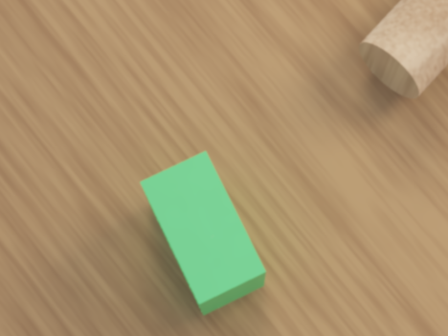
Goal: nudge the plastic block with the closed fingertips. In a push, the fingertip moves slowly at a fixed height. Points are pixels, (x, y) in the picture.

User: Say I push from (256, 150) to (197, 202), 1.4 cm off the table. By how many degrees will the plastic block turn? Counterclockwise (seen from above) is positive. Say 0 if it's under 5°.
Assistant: 32
